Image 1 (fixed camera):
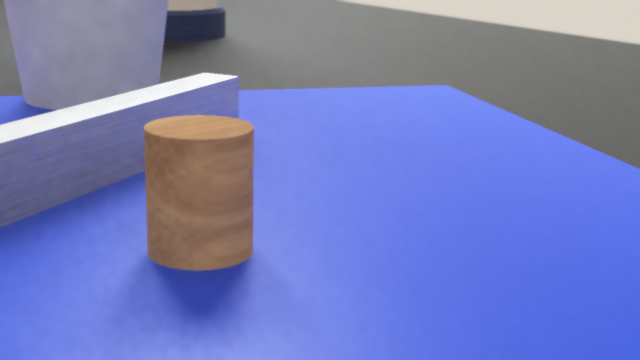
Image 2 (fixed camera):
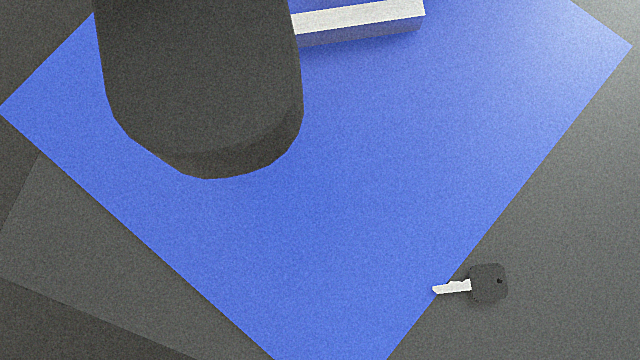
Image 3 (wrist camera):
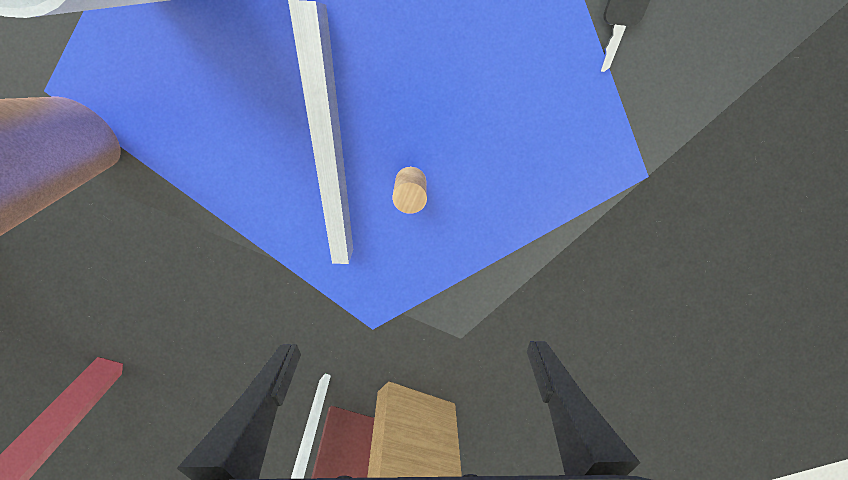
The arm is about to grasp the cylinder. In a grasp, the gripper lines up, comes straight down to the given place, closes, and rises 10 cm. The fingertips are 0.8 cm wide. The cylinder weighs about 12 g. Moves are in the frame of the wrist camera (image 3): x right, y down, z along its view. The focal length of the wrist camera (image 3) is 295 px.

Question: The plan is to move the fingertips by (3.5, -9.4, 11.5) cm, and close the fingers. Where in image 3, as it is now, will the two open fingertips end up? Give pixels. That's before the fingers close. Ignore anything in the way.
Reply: (398, 187) and (522, 186)

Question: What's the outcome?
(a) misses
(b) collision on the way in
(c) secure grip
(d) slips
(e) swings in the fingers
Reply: b
